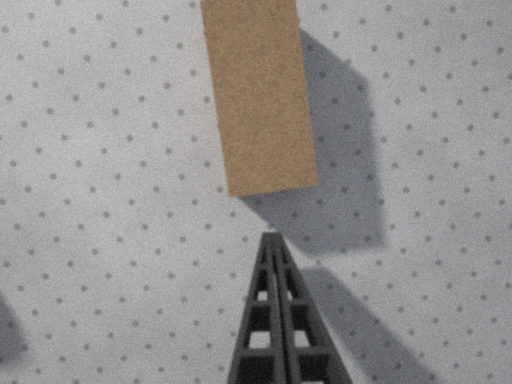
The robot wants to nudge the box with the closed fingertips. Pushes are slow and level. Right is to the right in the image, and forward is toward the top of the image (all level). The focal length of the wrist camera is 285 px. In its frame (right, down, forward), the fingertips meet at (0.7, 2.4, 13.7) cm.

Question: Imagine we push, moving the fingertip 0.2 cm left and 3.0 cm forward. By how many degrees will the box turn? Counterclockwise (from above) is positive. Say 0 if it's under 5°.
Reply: 0

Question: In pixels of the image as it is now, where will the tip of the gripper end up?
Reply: (266, 178)

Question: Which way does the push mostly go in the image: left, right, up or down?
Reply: up

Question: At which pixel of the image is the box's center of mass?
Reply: (259, 101)
